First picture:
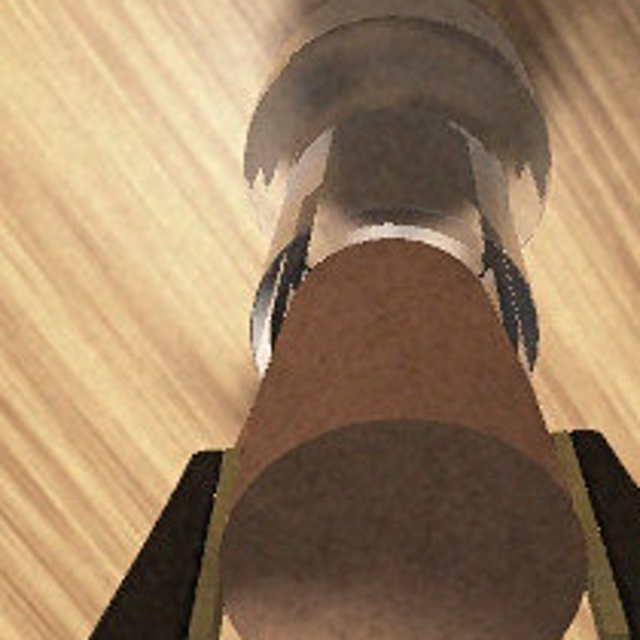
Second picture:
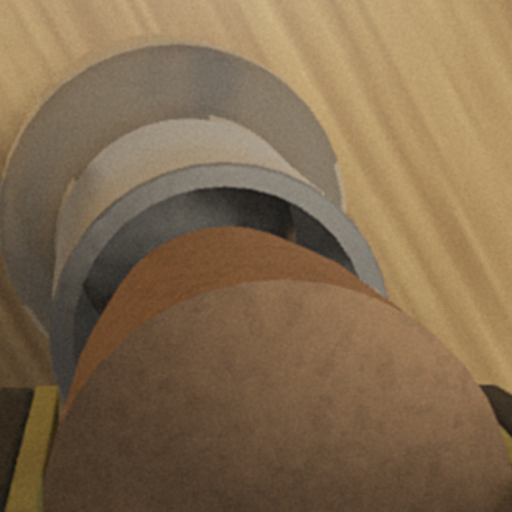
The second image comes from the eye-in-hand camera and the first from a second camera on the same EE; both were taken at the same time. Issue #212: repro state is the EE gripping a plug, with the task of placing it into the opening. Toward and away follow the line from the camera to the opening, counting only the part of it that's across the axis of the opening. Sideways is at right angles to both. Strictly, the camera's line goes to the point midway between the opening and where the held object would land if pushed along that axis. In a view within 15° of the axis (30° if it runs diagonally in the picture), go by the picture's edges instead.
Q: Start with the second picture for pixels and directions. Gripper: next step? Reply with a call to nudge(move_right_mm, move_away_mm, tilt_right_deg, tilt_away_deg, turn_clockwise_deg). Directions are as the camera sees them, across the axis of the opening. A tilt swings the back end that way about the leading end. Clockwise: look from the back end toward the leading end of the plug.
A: nudge(0.4, -1.7, 1, 3, 0)
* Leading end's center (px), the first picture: [390, 332]
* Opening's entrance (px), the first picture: [393, 339]
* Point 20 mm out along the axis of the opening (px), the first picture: [391, 430]
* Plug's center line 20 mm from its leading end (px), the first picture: [395, 429]
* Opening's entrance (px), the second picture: [222, 333]
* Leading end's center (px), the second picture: [225, 351]
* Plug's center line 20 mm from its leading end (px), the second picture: [246, 414]
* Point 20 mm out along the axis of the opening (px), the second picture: [250, 401]
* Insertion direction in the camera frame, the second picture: [-0.08, -0.07, 0.99]
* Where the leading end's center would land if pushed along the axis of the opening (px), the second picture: [224, 348]
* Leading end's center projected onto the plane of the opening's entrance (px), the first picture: [390, 328]
